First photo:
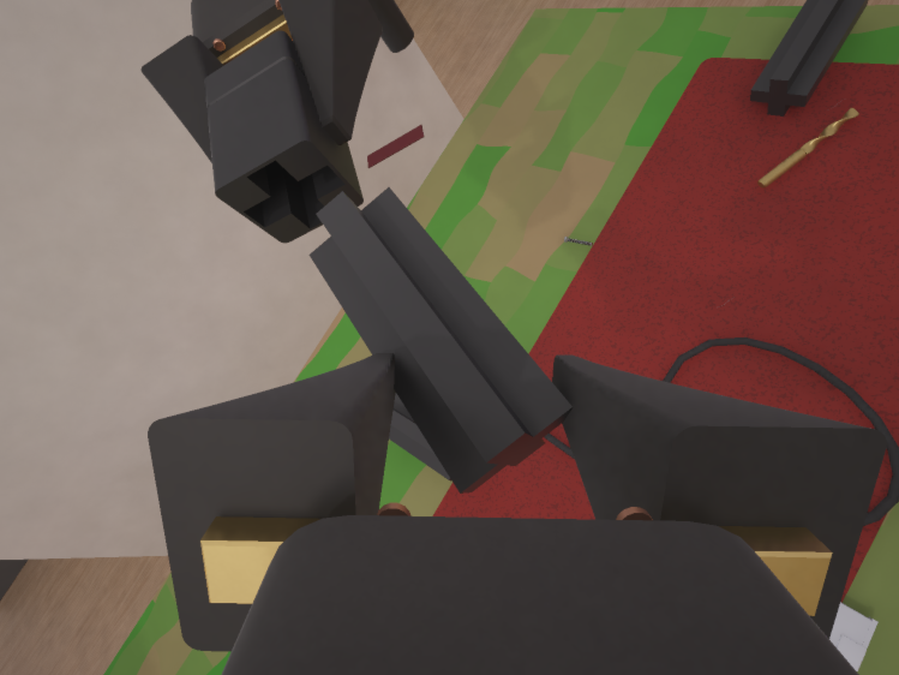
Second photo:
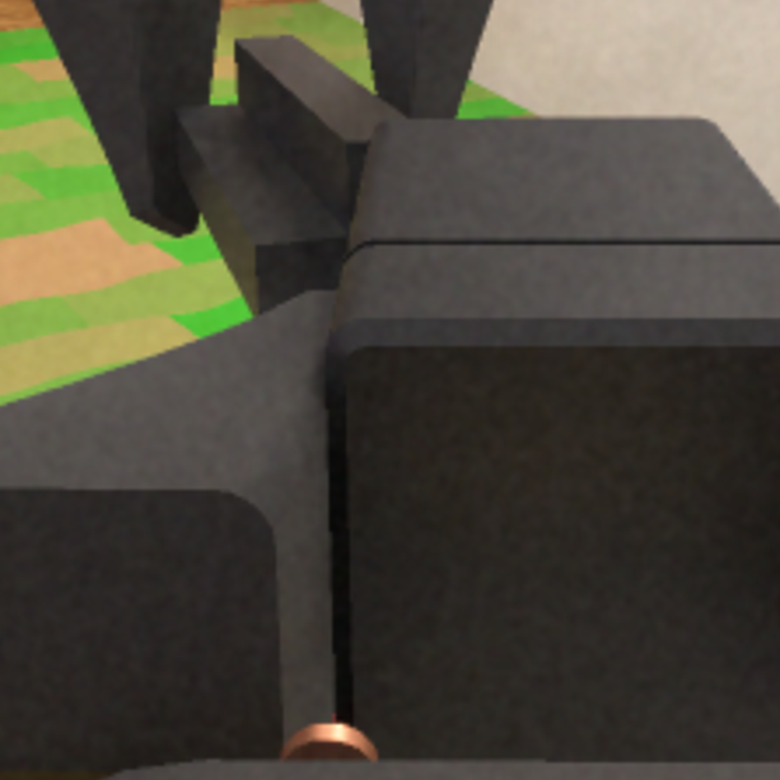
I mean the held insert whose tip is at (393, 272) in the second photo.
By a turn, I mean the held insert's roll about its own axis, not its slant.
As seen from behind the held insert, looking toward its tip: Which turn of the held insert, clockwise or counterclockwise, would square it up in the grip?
Clockwise
